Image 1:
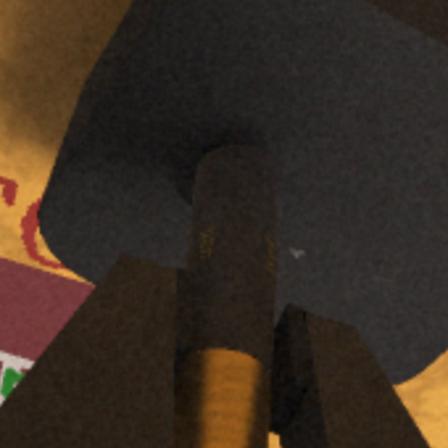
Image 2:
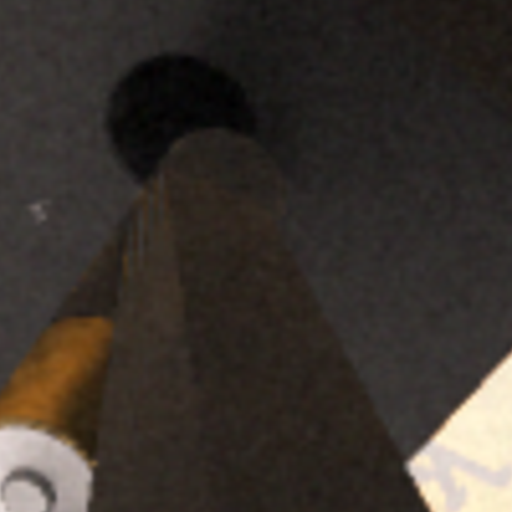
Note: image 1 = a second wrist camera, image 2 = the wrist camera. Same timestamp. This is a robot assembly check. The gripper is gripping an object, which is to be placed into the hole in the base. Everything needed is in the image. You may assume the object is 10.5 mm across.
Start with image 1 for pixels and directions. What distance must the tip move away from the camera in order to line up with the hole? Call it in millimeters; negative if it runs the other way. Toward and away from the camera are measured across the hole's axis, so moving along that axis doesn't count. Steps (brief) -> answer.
Image 1: tip at [239, 174], hole at [220, 184]
Image 2: tip at [224, 185], hole at [180, 127]
Let g be the gap along the axis, d the offset away from image 1's camera, and s the offset to the right in image 1
s ≈ 2.1 mm
In image 1 it looks -1.7 mm out along the axis: 0.69 g + 0.73 d - 0.01 s = -1.7
In image 2 it looks 5.6 mm across the axis (right is positive): -0.96 d + 0.27 s = 5.6
Solving: g = 3.1 mm, d = -5.2 mm
So: 5.2
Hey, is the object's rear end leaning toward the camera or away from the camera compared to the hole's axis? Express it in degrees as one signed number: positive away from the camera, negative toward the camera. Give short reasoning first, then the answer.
If it were straight, the object would be seen about 43° from end-on
It's seen about 45° from end-on
Its rear end leans 45 - 43 = 2° away from the camera, so its tip points toward the camera
So: 2
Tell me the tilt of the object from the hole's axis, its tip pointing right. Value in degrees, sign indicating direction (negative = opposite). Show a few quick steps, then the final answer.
Tip at [239, 174]
30 mm back along its center line: [222, 374]
If it were straight, that would be at [201, 365]
The difference has a component of 21.7 px right
At about 9.58 px/mm, that's 21.7 / 9.58 = 2.3 mm
Its rear end leans asin(2.3 / 30) = 4° that way, so its tip points left
So: -4
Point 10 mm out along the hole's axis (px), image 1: [208, 239]
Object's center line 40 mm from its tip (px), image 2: [52, 455]
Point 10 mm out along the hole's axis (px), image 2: [147, 175]
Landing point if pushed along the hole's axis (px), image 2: [233, 170]
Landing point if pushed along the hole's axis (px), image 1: [242, 157]
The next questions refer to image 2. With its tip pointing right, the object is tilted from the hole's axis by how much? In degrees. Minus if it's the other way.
3
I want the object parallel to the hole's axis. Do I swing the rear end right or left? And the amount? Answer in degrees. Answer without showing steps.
Right, 3 degrees
